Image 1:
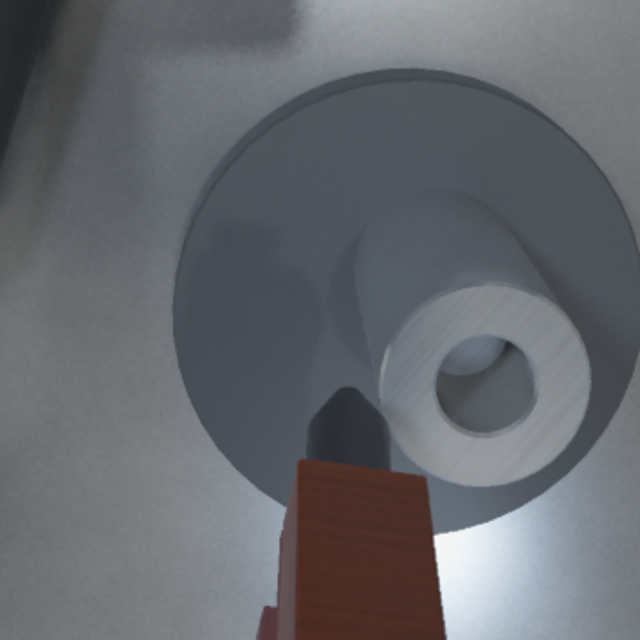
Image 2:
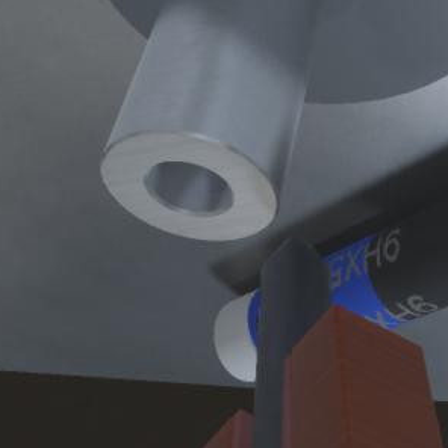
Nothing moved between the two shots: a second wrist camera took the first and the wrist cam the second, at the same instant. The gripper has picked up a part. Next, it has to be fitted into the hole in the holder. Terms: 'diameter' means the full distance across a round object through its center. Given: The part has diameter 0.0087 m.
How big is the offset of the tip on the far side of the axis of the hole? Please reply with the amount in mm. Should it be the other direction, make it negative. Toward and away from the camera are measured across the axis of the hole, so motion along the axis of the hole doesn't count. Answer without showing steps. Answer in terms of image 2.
3.1
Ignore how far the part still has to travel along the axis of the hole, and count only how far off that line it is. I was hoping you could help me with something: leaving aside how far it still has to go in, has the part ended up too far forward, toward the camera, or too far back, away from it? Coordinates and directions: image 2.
back
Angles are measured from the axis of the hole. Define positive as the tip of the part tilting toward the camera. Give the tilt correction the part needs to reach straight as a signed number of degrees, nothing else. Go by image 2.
18
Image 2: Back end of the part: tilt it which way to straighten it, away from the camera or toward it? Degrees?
Away from the camera, 18°
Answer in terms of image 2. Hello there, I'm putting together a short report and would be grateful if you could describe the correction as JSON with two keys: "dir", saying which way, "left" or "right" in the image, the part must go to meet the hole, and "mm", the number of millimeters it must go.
{"dir": "left", "mm": 15.2}
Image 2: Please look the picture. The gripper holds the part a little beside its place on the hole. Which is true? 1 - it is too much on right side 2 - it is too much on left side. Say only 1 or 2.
1
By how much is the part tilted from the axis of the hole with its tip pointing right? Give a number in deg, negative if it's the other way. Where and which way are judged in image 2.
-7
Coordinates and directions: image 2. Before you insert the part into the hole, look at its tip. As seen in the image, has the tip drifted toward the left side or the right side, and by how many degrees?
The left side, 7 degrees
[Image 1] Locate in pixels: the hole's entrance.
(486, 386)
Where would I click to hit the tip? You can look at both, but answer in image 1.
(347, 397)
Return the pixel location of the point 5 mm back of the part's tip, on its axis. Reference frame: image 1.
(348, 432)
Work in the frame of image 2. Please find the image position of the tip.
(296, 245)
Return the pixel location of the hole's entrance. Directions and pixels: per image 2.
(188, 189)
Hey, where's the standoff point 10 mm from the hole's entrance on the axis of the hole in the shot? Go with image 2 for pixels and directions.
(167, 259)
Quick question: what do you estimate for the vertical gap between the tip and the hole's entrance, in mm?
2.0 mm
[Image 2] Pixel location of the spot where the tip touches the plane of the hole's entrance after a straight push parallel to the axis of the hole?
(299, 232)
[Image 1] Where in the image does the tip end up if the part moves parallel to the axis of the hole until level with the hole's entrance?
(346, 389)
